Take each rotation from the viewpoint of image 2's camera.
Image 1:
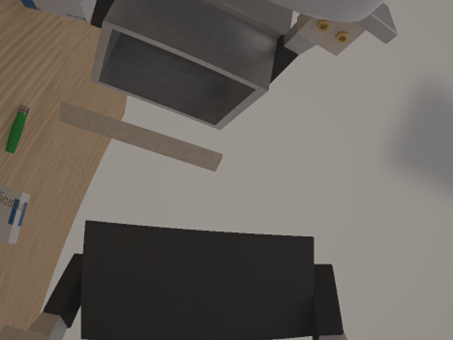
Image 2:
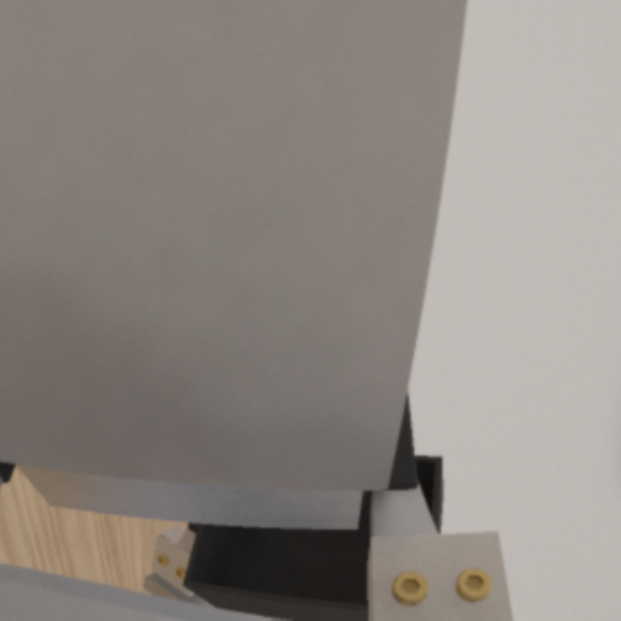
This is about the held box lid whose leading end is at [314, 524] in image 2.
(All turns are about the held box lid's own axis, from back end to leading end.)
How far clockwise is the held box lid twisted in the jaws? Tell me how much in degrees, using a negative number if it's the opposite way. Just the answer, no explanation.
-24
